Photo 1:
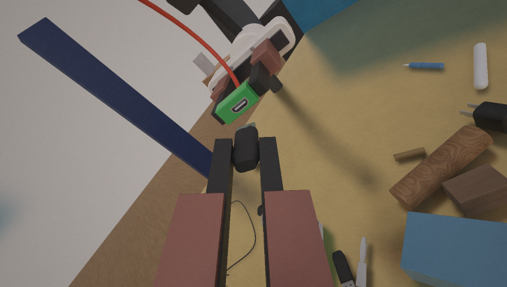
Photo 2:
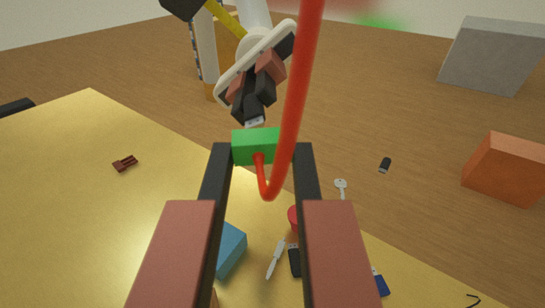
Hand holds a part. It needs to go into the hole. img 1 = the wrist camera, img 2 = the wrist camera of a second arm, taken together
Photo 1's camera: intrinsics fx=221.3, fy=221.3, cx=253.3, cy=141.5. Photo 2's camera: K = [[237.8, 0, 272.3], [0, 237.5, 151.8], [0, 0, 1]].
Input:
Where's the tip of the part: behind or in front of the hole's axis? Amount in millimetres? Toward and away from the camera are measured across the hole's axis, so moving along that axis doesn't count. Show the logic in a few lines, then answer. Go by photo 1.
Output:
Photo 1: leading end at (246, 127), hole at (240, 106)
Photo 2: leading end at (255, 127), hole at (256, 139)
Let g be the gap along the axis, d the offset away from photo 1's camera, and s the offset to the right in photo 1
s ≈ 5.9 mm
In photo 1 it looks 14.7 mm out along the axis: 0.4 g + 0.92 d - 0.04 s = 14.7
In photo 2 it looks 8.2 mm out along the axis: 0.63 g - 0.56 d - 0.54 s = 8.2
Solving: g = 23.4 mm, d = 6.0 mm
Answer: Behind, 6.0 mm
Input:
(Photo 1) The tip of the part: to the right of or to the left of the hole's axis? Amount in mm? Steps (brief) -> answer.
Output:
Leading end at (246, 127), hole at (240, 106)
Gap along the axis ≈ 23.5 mm
Pushed straight in, it lands at (247, 113)
Its miss has a component of 7.3 px to the right
Scale that way ≈ 1.23 px/mm
Offset = 7.3 / 1.23 = 5.9 mm
Answer: Right, 5.9 mm
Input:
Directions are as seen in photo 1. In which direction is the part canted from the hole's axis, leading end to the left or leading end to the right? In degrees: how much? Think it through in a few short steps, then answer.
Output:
Leading end at (246, 127)
30 mm back along its center line: (246, 150)
If it were straight, that would be at (246, 150)
The difference has a component of 0.0 px to the left
At about 1.62 px/mm, that's 0.0 / 1.62 = 0.0 mm
Its rear end leans asin(0.0 / 30) = 0° that way
Answer: 0 degrees
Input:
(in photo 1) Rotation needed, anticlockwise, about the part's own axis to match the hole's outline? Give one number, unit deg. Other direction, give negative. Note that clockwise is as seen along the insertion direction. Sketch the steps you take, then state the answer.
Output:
Across its leading end, its midline runs from (237, 130) to (255, 124)
Matched to the hole, that would run from (239, 132) to (253, 121)
So it's rolled about 20° clockwise
Answer: +20
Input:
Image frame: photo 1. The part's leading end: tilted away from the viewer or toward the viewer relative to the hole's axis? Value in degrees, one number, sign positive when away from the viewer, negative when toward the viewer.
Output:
0
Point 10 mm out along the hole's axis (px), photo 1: (239, 111)
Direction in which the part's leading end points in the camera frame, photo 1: [-0.01, -0.54, 0.84]
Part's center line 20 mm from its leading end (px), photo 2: (254, 112)
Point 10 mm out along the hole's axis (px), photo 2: (255, 129)
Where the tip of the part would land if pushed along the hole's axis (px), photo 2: (257, 149)
